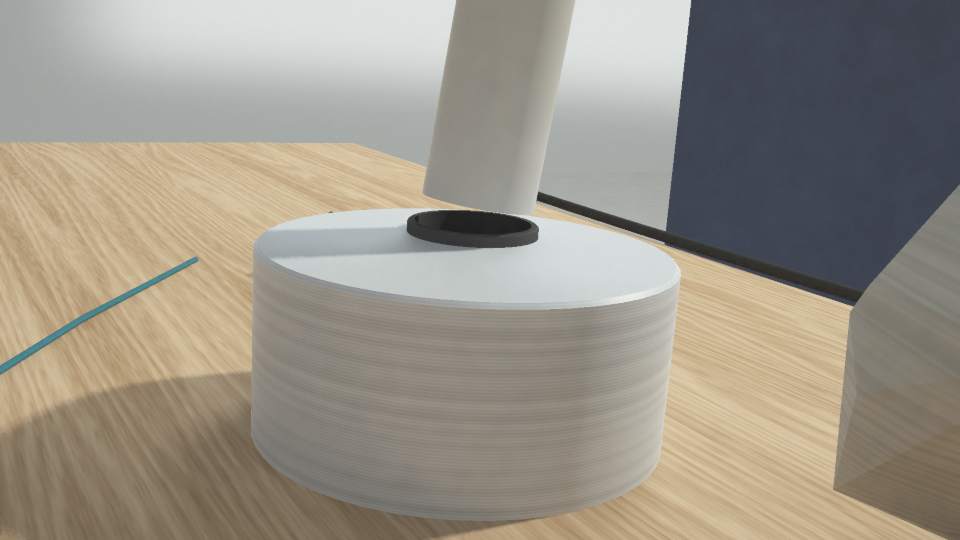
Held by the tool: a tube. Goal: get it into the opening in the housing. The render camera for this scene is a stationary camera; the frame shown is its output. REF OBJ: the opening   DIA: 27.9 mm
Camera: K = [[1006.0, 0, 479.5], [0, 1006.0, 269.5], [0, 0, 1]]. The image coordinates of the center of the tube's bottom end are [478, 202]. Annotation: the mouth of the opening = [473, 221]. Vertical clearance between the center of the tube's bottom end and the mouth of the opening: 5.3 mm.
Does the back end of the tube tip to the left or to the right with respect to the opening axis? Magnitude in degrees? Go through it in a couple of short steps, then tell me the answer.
Bottom at [478, 202]
30 mm back along its center line: [502, 73]
If it were straight, that would be at [486, 71]
The difference has a component of 15.8 px to the right
At about 4.41 px/mm, that's 15.8 / 4.41 = 3.6 mm
Its back end leans asin(3.6 / 30) = 7° that way, so its bottom points to the left
So: Right, 7 deg

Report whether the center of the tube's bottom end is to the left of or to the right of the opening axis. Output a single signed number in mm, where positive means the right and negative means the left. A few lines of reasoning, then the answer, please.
Bottom at [478, 202], opening at [473, 221]
Gap along the axis ≈ 5.3 mm
Pushed straight in, it lands at [476, 225]
Its miss has a component of 3.5 px to the right
Scale that way ≈ 4.24 px/mm
Offset = 3.5 / 4.24 = 0.8 mm
So: 0.8

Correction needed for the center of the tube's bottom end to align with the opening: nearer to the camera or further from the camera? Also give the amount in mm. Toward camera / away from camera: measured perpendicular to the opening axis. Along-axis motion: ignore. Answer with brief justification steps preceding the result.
Bottom at [478, 202], opening at [473, 221]
Gap along the axis ≈ 5.3 mm
Pushed straight in, it lands at [476, 225]
Its miss has a component of 3.1 px nearer to the camera
Scale that way ≈ 0.8 px/mm
Offset = 3.1 / 0.8 = 3.9 mm
So: Further, 3.9 mm

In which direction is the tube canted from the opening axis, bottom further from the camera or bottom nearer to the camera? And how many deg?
Nearer, 3 deg
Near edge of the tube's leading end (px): [478, 209]
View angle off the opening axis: 79 deg
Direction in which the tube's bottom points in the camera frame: [-0.18, 0.97, 0.17]
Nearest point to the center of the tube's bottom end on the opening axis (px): [474, 199]
